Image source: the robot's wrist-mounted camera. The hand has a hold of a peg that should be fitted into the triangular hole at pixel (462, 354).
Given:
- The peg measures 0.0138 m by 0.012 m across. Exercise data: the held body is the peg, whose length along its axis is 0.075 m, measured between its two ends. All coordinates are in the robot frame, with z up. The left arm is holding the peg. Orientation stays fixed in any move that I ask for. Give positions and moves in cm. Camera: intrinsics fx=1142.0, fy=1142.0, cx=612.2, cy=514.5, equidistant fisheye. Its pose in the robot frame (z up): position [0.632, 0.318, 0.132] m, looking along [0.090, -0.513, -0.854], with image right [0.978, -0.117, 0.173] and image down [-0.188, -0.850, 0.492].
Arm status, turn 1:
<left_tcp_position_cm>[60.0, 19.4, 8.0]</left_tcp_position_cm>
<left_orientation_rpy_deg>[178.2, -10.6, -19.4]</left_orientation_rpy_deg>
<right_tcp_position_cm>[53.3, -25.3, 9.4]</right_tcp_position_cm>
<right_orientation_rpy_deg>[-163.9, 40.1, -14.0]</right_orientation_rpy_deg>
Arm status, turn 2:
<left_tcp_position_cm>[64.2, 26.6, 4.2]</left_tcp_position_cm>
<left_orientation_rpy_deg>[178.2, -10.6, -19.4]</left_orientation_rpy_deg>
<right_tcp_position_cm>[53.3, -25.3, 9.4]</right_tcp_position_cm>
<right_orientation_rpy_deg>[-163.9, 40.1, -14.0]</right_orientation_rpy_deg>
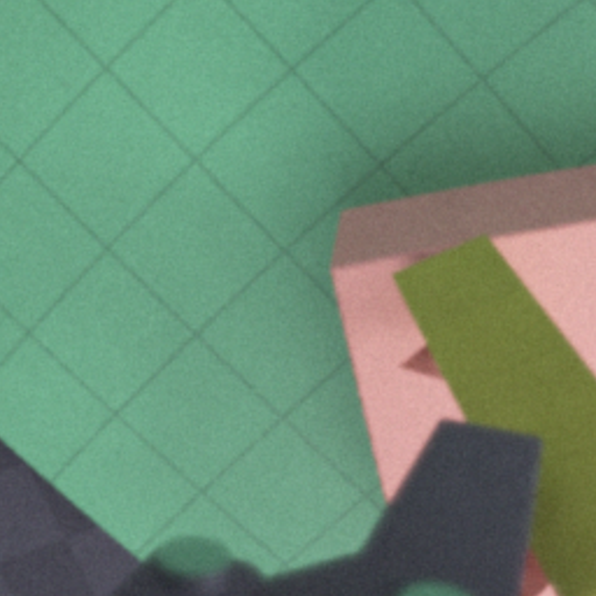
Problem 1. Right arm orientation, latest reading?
[-163.9, 40.1, -14.0]

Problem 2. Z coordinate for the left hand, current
4.2 cm

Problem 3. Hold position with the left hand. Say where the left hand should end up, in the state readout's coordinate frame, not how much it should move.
[64.2, 26.6, 4.2]
